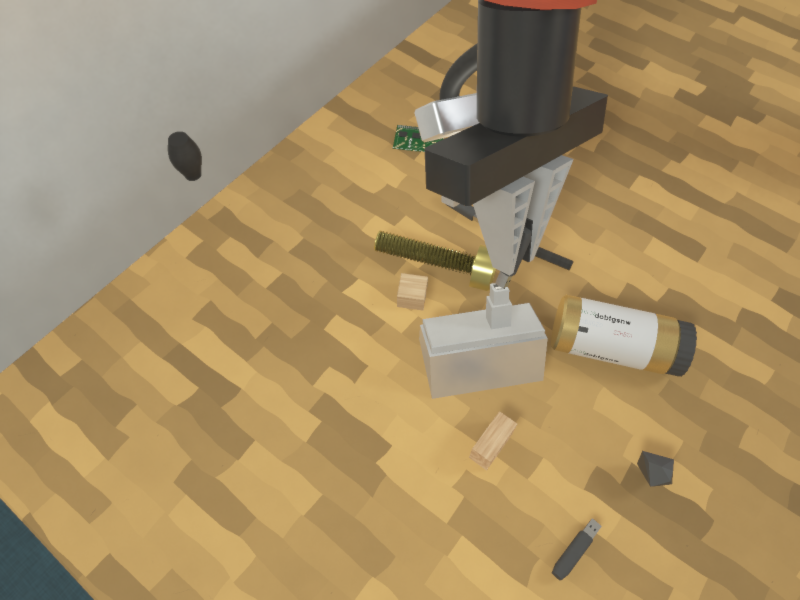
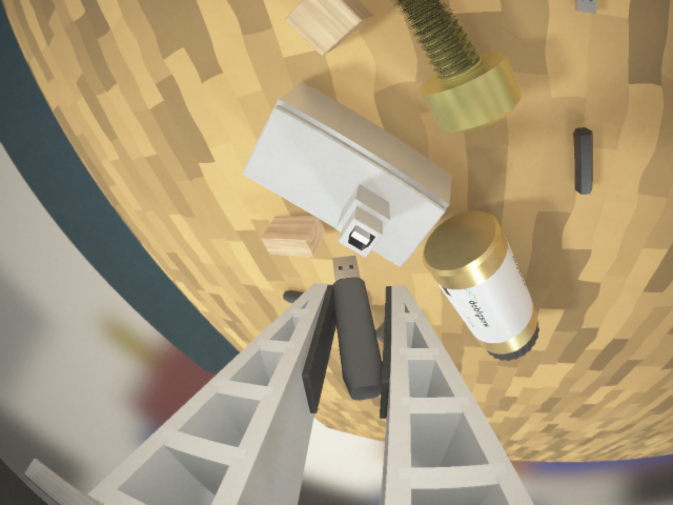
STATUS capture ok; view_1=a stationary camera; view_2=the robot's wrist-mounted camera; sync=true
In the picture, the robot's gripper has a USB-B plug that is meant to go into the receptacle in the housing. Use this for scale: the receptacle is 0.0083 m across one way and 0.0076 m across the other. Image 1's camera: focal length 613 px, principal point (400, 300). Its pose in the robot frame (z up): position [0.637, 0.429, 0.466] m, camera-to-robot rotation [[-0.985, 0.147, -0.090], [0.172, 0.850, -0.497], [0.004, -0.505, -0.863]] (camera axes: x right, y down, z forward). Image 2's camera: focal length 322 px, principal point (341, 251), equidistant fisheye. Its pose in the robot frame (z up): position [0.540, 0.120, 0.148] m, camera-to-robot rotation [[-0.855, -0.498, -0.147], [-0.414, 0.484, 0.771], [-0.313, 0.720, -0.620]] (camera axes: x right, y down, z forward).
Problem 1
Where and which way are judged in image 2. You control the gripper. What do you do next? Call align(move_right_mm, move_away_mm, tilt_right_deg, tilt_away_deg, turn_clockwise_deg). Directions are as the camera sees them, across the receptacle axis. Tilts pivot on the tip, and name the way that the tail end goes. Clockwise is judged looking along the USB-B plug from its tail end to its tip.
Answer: align(3.7, -7.1, -15, -10, 34)
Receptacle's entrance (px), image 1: (499, 286)
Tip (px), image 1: (501, 284)
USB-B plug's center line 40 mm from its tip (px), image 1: (521, 240)
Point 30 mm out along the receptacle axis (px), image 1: (500, 252)
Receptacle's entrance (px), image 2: (360, 238)
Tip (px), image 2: (344, 263)
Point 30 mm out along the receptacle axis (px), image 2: (352, 286)
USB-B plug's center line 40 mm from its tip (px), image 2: (361, 365)
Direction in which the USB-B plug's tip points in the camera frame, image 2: [-0.10, -0.64, 0.76]
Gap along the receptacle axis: 7.1 mm
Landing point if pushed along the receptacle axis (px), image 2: (346, 254)
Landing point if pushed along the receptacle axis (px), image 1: (501, 292)
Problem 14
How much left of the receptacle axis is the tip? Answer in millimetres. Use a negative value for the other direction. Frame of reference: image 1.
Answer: -1.7
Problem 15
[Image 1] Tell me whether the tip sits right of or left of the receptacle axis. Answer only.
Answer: Right
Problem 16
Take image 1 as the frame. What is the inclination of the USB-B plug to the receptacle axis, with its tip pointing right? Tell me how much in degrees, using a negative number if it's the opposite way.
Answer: -18
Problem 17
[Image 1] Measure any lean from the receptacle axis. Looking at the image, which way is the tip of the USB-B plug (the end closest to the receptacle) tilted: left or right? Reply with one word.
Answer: left
